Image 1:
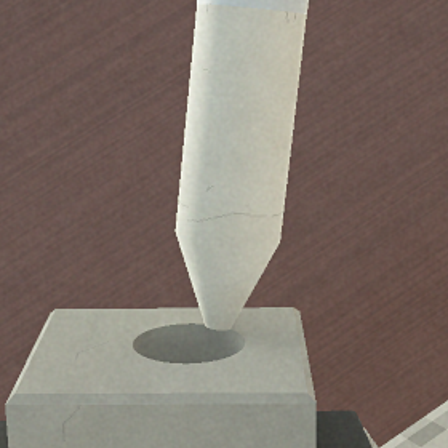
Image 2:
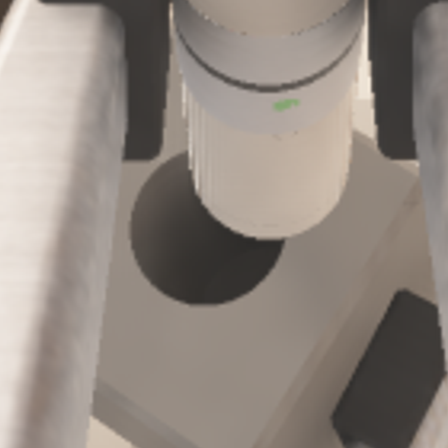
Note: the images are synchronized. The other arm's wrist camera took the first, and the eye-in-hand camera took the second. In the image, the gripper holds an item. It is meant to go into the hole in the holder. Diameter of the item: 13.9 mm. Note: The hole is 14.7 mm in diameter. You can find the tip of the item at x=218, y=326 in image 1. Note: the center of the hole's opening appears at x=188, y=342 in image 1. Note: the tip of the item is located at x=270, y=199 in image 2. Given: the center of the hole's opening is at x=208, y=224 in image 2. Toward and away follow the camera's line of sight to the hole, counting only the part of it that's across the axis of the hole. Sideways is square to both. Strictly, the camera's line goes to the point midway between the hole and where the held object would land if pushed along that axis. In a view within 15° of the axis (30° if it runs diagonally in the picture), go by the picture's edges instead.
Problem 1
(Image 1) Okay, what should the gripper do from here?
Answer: Tilt the item's rear end 7° left and 5° to the near side, pivoting on its tip. Shift the item 3.9 mm left and 4.8 mm to the near side. Then slide it straight in.

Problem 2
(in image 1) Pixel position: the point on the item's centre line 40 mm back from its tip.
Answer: x=250, y=22

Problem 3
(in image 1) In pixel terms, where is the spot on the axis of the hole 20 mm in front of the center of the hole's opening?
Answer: x=185, y=192

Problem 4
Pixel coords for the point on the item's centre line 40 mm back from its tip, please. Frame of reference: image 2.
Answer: x=269, y=51

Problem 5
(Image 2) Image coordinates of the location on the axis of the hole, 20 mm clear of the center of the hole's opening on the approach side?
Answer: x=168, y=162

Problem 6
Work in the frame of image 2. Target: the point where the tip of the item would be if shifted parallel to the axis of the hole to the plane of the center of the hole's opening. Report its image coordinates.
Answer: x=270, y=200

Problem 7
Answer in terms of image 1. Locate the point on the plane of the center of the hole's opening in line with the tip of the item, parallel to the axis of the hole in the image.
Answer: x=218, y=329
